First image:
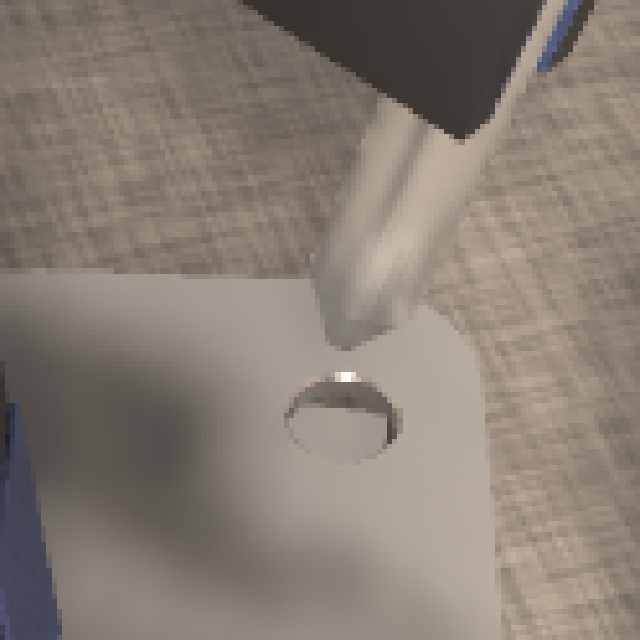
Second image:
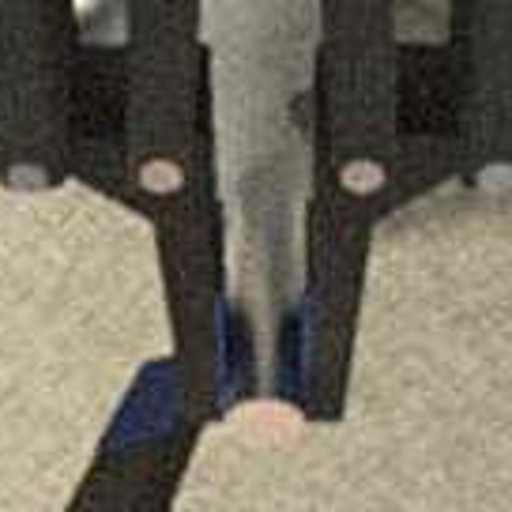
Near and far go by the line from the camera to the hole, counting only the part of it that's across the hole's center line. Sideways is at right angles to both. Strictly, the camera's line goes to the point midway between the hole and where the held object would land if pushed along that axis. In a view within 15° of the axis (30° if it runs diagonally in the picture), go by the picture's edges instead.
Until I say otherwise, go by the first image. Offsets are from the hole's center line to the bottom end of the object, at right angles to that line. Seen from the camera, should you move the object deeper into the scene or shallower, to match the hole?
Deeper
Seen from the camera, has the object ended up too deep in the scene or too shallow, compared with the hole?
Too shallow
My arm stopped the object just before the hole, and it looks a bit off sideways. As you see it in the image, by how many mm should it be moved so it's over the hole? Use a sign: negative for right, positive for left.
-1.0 mm
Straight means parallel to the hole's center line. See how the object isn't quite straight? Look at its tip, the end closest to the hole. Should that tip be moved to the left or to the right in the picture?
Right
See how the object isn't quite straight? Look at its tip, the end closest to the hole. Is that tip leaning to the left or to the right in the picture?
Left
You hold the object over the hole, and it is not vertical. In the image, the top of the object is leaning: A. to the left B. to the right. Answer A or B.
B
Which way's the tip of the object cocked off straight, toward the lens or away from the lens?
Toward
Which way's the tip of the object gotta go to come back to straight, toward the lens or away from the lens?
Away
